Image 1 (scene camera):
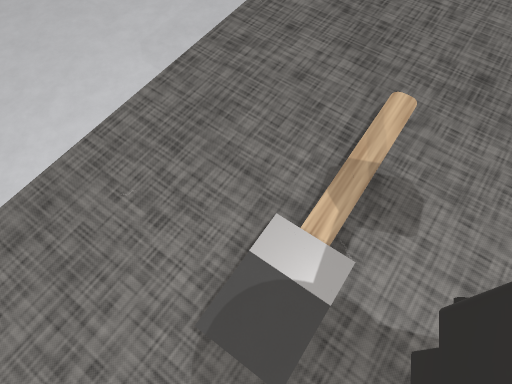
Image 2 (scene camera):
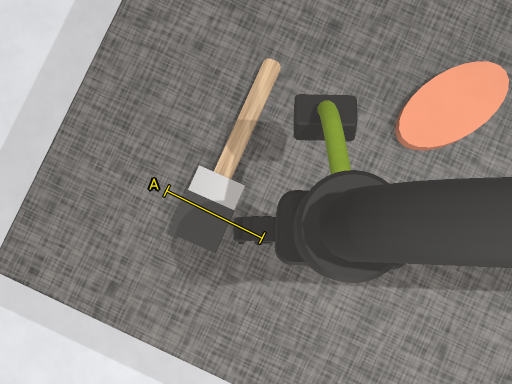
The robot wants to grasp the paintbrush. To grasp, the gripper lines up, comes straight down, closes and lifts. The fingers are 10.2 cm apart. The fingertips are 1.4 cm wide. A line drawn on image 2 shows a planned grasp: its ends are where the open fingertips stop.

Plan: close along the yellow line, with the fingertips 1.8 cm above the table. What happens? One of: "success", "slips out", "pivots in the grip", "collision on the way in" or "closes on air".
closes on air
